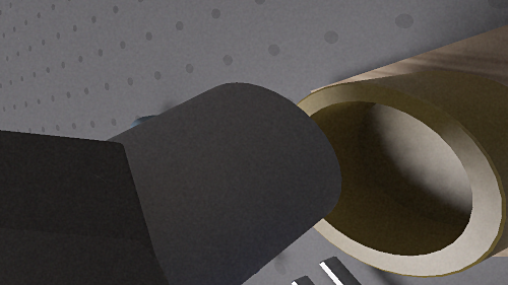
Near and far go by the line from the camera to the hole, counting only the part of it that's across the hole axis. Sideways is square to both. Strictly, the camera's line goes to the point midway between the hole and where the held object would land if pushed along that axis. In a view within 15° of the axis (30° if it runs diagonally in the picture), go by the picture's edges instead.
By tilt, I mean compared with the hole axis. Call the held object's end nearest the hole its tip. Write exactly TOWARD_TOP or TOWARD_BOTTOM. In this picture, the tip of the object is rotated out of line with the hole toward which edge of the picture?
TOWARD_TOP
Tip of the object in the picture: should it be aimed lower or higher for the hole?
lower
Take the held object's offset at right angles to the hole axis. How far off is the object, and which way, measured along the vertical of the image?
9.2 mm toward the top
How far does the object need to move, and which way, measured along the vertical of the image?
9.2 mm toward the bottom
